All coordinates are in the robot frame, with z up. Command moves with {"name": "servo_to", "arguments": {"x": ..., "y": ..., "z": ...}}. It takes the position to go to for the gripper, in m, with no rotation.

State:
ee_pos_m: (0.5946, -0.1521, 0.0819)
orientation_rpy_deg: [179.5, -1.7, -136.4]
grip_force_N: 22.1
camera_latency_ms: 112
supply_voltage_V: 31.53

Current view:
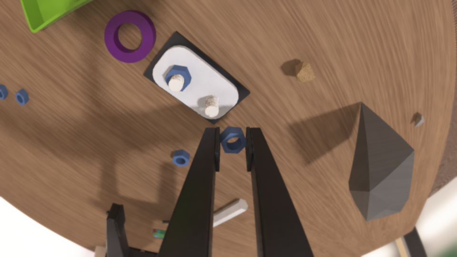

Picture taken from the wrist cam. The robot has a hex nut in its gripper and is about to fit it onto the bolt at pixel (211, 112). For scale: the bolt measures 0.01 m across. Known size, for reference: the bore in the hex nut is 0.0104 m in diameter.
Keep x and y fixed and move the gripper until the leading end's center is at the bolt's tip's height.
{"name": "servo_to", "arguments": {"x": 0.5946, "y": -0.1521, "z": 0.0669}}

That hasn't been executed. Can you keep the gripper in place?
{"name": "servo_to", "arguments": {"x": 0.5946, "y": -0.1521, "z": 0.0819}}
